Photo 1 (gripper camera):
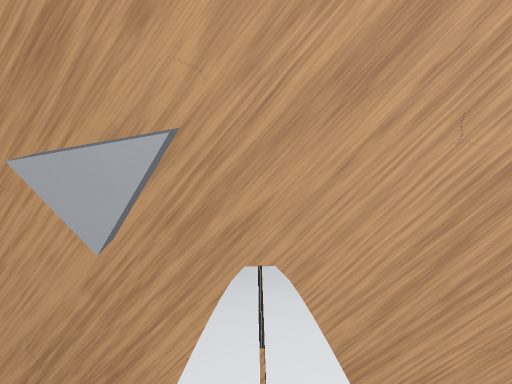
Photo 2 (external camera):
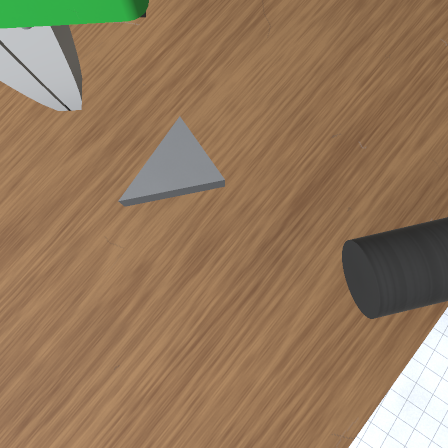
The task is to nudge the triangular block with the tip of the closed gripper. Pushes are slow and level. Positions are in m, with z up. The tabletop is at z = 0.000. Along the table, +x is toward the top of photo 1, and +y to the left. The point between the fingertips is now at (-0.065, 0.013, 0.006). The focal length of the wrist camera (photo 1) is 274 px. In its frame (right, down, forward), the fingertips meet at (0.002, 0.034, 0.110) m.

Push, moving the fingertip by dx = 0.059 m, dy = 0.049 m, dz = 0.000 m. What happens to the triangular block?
It slides, and turns counterclockwise by about 50° (seen from above).
